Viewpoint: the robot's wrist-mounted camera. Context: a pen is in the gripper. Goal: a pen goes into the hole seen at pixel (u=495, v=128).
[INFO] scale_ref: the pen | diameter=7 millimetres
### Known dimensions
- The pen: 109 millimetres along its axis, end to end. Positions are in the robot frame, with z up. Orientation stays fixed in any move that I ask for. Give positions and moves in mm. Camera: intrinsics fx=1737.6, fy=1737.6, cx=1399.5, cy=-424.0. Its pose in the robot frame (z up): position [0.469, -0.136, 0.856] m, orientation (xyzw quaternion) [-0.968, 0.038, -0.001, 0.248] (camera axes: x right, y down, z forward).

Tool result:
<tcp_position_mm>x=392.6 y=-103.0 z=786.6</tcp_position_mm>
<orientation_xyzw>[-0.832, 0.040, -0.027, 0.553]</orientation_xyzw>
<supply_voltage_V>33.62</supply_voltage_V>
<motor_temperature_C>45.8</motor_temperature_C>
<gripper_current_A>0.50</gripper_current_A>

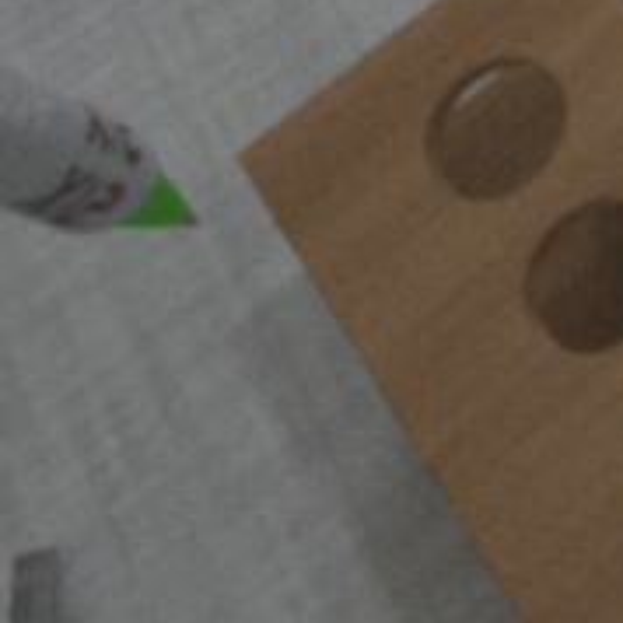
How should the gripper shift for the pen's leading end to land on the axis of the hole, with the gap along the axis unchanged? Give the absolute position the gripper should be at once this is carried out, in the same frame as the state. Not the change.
x=395.0 y=-89.1 z=786.6

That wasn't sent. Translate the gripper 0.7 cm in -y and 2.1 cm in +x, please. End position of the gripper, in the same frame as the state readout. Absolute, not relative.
x=413.6 y=-110.0 z=786.6
